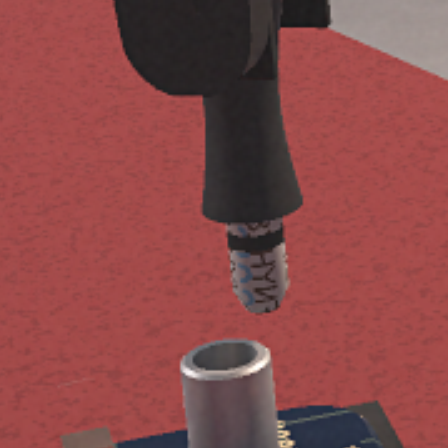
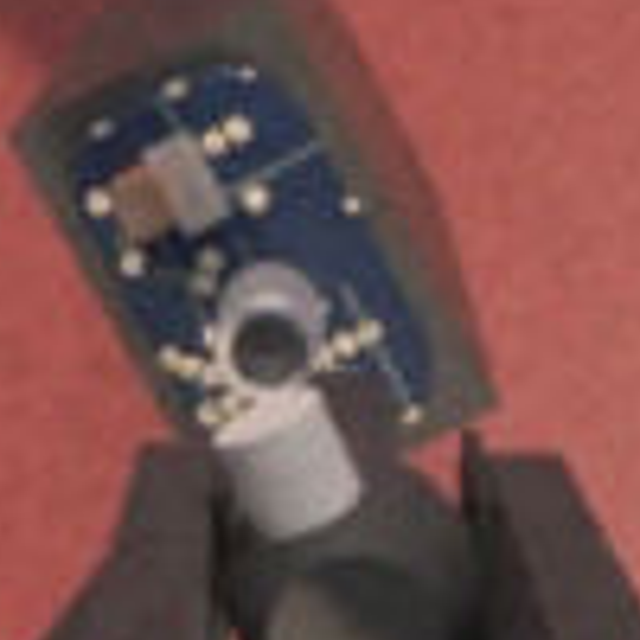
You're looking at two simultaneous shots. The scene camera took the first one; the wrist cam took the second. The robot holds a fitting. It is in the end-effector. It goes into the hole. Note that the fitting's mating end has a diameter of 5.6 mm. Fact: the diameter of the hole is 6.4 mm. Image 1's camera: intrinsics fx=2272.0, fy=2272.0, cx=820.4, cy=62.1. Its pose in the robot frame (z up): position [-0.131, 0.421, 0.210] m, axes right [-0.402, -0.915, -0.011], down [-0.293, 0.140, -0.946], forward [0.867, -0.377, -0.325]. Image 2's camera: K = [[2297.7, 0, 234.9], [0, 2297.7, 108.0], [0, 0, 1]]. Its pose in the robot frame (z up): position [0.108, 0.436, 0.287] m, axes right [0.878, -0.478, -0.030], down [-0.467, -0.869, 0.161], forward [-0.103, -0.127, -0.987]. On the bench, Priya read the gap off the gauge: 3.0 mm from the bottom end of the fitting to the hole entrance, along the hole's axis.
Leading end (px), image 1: (263, 306)
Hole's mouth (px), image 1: (225, 356)
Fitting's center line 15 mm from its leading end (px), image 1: (248, 169)
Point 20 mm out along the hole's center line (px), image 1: (205, 171)
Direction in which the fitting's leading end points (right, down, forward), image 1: [0.02, 0.95, 0.32]
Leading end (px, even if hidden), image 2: (336, 391)
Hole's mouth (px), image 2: (267, 351)
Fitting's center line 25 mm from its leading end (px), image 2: (344, 492)
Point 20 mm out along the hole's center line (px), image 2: (263, 425)
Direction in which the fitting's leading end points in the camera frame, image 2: [0.02, -0.15, 0.99]
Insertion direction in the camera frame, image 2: [0.03, -0.16, 0.99]
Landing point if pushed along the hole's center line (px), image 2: (335, 381)
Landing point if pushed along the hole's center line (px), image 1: (265, 333)
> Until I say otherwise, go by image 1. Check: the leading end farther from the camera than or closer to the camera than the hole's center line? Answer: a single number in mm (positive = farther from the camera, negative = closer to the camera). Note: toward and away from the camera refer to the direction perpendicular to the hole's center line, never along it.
4.3
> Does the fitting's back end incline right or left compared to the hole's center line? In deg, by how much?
0°
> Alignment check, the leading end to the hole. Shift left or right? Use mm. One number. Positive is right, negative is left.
-4.2
